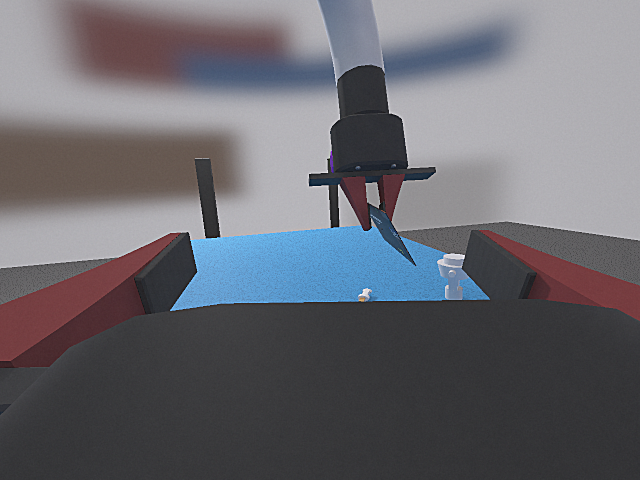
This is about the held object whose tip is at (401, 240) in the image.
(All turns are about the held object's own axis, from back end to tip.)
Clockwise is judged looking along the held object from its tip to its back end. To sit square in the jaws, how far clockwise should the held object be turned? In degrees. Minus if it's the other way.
30

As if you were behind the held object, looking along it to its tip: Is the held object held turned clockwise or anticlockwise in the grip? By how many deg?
Clockwise, 30 degrees

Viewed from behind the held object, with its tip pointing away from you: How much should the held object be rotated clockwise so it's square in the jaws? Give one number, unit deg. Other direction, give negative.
-30

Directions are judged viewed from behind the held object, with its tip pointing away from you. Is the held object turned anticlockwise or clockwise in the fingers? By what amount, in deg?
Clockwise, 30 degrees
